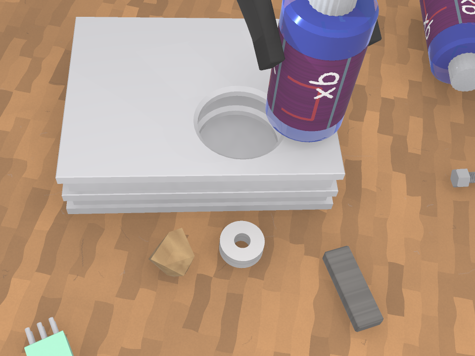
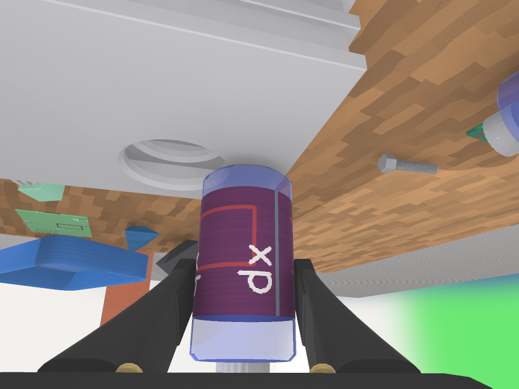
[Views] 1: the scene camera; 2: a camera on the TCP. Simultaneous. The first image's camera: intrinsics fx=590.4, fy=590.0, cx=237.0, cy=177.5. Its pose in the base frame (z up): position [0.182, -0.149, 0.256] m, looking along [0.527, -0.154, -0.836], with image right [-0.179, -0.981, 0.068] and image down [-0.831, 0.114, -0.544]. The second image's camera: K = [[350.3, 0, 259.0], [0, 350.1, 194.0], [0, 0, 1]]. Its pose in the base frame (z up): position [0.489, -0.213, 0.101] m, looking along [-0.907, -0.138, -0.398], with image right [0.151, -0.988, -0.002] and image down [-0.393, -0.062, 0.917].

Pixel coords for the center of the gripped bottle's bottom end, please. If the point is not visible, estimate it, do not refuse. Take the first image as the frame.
[303, 113]
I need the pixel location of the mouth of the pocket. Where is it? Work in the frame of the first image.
[240, 121]
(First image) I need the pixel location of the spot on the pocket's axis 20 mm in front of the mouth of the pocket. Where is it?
[243, 93]
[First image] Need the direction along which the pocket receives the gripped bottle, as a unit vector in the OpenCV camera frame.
[-0.07, 0.54, 0.84]
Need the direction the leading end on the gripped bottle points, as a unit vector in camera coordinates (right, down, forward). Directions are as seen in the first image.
[-0.06, 0.54, 0.84]
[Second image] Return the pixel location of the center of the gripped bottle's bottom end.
[247, 182]
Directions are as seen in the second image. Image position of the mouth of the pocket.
[174, 168]
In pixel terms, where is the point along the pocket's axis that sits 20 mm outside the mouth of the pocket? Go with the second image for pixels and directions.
[170, 213]
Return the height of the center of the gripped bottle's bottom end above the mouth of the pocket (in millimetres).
3.3
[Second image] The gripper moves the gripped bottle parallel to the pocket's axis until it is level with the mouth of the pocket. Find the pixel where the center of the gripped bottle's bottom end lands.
[247, 175]
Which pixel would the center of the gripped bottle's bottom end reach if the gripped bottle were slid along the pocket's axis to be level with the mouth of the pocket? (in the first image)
[302, 117]
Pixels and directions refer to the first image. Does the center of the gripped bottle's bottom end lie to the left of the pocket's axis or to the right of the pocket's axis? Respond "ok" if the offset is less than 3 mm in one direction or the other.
right
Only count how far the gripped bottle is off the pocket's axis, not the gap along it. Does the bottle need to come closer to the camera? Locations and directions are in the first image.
Yes.
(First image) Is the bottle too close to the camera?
No.
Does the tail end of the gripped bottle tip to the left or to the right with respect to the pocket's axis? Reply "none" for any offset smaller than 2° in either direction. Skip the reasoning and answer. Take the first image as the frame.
none
